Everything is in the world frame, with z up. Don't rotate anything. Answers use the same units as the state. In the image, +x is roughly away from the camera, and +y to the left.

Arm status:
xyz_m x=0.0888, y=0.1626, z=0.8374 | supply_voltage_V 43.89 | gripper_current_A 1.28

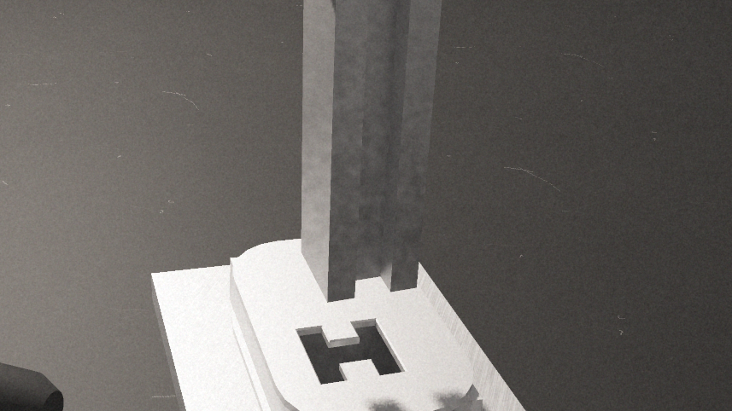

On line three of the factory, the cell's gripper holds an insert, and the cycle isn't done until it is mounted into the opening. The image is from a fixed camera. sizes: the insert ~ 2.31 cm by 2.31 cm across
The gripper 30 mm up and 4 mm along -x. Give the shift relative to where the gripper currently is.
x=-0.0040, y=0.0000, z=0.0300

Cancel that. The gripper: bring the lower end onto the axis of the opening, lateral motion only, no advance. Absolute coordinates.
x=0.0911, y=0.1621, z=0.8374
